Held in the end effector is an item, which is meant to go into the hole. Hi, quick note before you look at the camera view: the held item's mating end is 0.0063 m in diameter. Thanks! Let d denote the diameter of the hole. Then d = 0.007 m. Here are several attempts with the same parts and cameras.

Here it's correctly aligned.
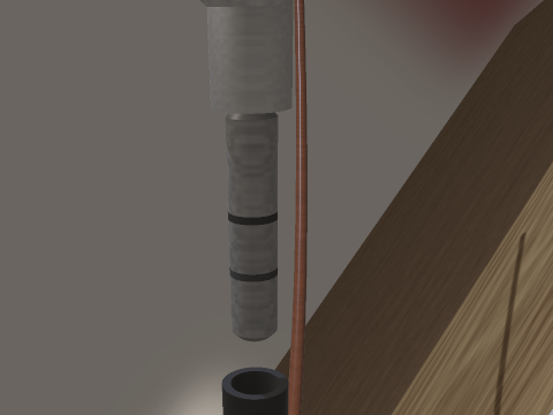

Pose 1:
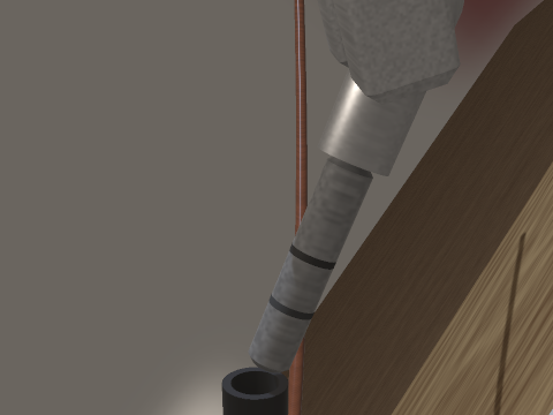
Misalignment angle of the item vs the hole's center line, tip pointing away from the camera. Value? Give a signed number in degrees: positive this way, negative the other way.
-4

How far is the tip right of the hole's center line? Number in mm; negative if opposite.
+1.7
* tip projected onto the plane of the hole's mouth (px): [266, 382]
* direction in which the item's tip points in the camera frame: [-0.35, 0.86, 0.38]
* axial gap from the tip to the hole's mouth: 2.9 mm

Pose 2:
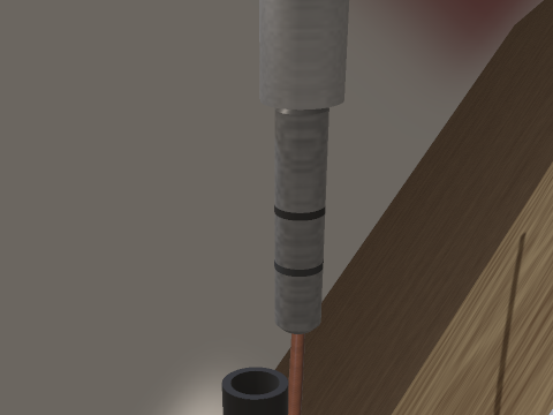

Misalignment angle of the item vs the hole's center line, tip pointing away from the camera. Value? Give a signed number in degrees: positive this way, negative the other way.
+5

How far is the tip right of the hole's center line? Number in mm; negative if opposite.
+6.0
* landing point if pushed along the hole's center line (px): [296, 382]
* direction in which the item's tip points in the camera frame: [0.02, 0.85, 0.53]
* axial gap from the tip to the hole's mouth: 8.8 mm

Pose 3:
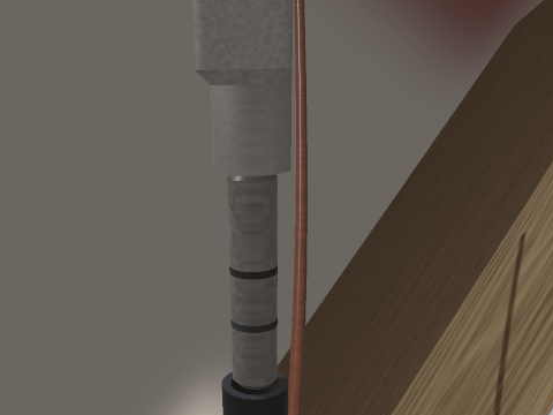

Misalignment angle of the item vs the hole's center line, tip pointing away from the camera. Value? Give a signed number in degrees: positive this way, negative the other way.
-2

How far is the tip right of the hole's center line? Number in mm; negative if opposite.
0.0
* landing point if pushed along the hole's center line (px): [255, 383]
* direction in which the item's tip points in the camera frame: [0.02, 0.91, 0.42]
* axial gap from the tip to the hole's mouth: 0.2 mm
